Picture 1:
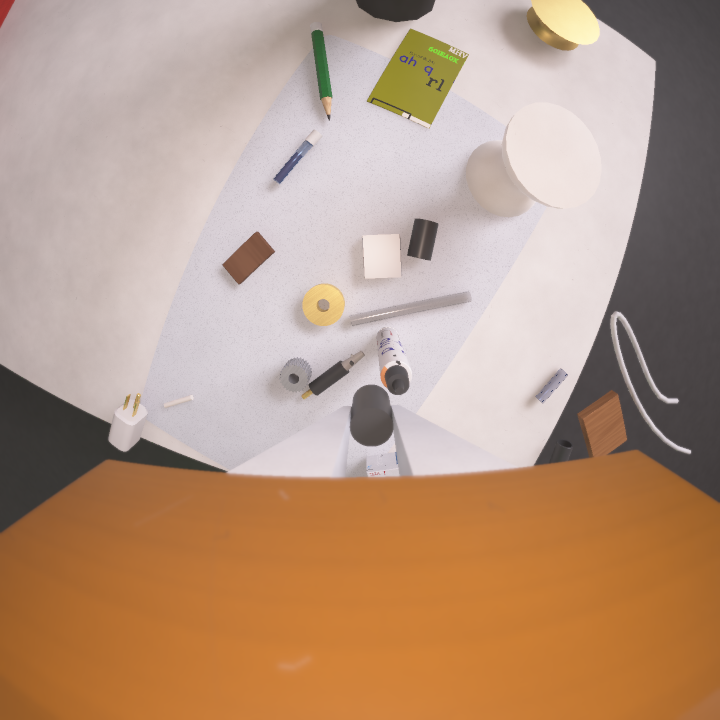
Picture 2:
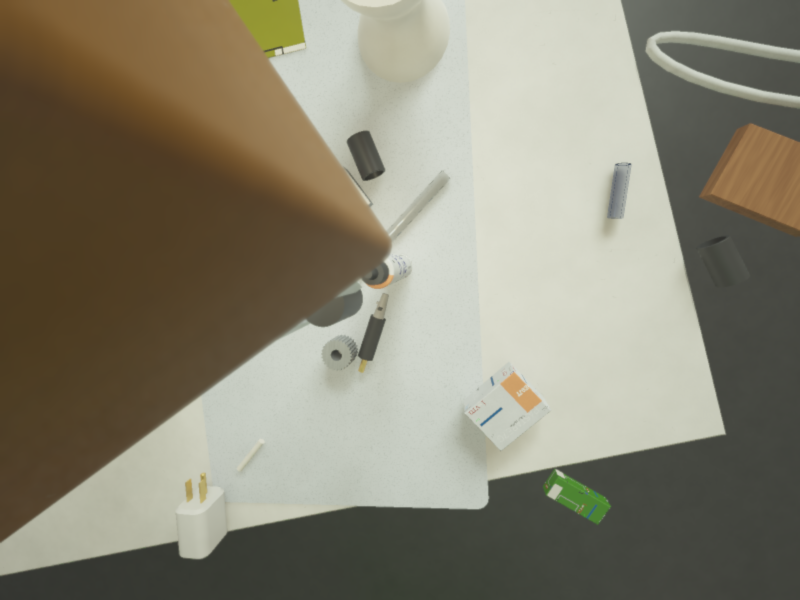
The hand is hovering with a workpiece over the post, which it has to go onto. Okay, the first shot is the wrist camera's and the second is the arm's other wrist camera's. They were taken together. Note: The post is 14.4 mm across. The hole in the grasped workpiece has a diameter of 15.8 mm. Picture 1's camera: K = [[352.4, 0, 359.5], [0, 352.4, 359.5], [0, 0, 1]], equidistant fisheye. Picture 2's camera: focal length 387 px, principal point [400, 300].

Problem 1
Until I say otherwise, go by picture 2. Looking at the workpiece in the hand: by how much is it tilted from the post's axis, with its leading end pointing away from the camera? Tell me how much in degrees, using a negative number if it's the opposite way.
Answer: -1
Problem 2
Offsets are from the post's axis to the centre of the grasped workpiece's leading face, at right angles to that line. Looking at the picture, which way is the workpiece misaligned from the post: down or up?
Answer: Down
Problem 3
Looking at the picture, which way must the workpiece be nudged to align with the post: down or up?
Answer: Up
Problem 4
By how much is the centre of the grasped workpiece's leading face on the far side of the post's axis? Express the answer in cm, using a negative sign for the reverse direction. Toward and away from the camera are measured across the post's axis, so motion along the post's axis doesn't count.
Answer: 1.40
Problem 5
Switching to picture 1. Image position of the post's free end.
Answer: [399, 391]
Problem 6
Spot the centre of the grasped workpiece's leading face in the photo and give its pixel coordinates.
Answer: [371, 401]
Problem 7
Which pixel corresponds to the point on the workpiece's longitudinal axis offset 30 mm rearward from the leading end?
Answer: [371, 426]
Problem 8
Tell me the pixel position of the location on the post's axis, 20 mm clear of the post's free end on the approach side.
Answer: [403, 406]
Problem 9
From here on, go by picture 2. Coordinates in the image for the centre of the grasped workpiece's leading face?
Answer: [344, 298]
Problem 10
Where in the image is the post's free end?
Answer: [367, 274]
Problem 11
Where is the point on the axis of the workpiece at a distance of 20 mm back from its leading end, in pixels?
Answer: [330, 301]
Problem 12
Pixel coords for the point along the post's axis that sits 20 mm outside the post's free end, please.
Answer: [358, 276]
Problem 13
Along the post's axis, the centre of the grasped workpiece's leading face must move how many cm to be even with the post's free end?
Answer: 0.61 cm
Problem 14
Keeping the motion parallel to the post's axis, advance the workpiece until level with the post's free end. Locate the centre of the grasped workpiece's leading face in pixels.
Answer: [347, 296]
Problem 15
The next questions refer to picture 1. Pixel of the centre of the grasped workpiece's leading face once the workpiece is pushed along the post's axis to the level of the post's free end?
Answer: [371, 397]
